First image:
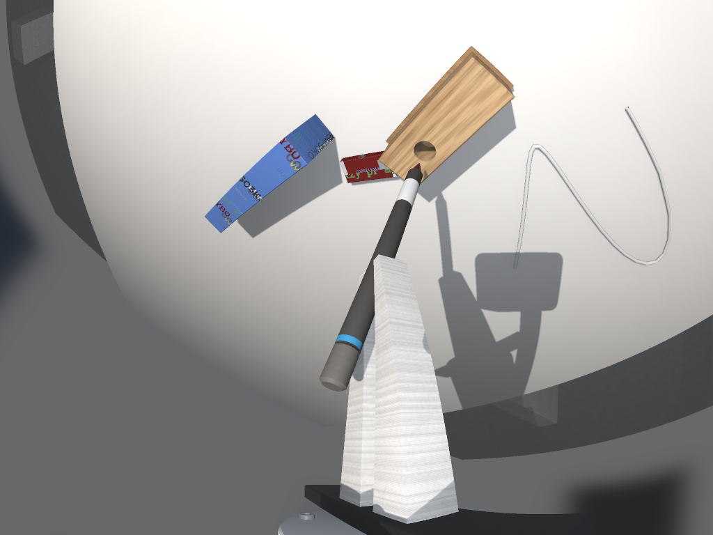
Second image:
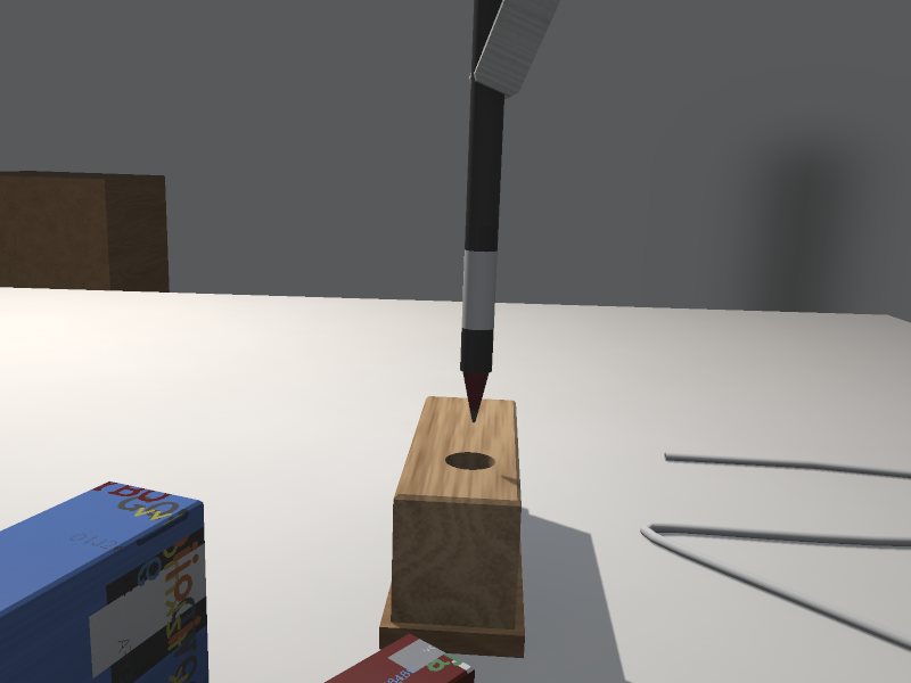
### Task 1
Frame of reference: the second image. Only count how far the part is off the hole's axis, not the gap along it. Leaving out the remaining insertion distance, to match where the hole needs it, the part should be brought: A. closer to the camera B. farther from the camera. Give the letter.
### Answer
B
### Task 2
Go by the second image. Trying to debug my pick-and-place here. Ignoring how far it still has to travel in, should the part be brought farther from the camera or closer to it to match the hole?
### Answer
Farther
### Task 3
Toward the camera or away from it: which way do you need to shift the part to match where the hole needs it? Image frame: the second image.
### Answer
Away
